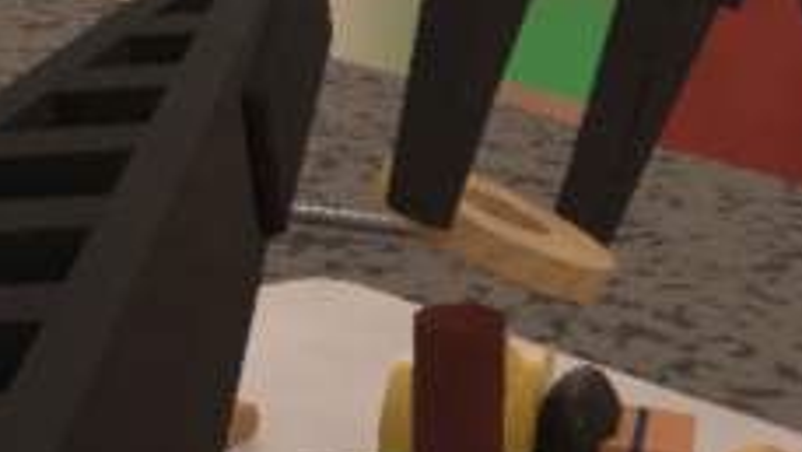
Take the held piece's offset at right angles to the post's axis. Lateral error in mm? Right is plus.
3.6 mm
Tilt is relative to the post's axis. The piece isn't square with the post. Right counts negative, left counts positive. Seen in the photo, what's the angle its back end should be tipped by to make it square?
23.8°
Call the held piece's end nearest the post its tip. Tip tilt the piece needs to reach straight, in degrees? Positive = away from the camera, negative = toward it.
+4.3°
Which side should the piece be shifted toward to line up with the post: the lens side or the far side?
the lens side
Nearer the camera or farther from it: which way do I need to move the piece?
Nearer the camera.
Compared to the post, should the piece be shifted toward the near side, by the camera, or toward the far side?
Toward the near side, 4.2 mm.
